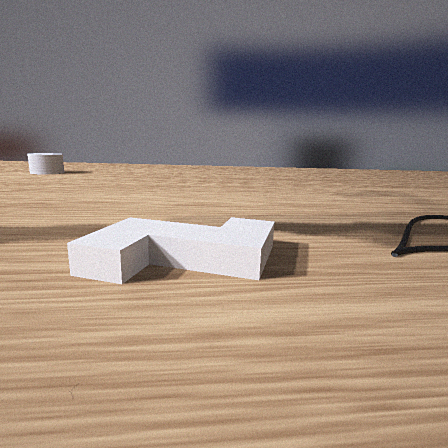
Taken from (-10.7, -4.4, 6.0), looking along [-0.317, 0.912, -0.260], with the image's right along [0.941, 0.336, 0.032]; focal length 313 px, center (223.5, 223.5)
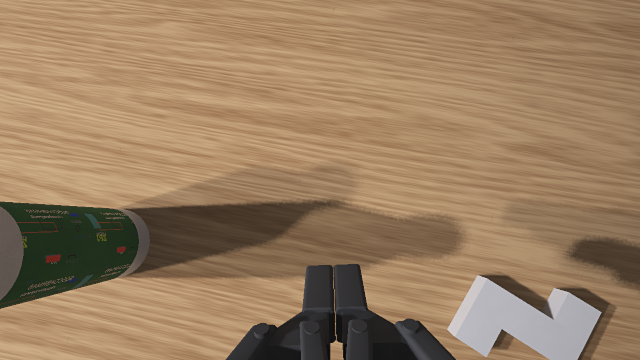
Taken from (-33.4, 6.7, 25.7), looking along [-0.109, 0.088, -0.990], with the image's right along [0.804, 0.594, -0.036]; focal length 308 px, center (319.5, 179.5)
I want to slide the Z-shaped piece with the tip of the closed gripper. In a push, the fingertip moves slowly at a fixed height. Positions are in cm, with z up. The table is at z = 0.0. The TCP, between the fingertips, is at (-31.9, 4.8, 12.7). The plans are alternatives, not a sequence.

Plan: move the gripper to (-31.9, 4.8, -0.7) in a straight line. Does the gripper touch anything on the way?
Yes.

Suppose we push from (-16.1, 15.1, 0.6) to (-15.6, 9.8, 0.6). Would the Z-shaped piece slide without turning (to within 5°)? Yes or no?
No

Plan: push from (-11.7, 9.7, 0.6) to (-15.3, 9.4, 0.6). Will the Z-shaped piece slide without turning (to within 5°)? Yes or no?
Yes
